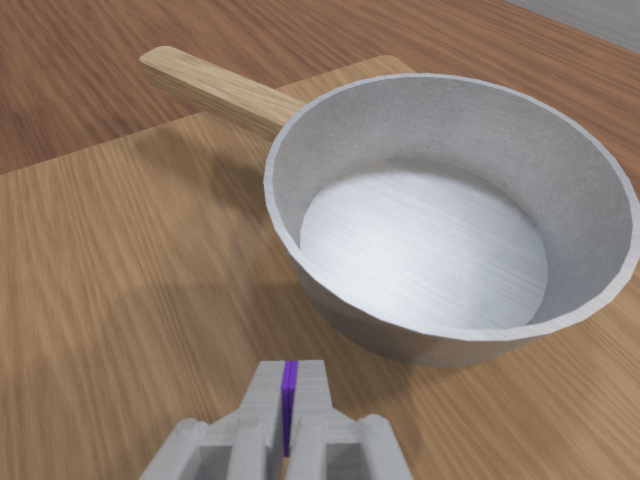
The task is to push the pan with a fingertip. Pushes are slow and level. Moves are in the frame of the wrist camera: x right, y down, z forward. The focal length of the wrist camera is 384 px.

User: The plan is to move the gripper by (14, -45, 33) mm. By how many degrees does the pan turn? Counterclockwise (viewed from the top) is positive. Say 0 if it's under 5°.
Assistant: -10

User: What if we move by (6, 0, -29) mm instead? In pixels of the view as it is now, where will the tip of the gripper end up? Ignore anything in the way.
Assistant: (309, 437)

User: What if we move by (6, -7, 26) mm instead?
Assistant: (311, 349)
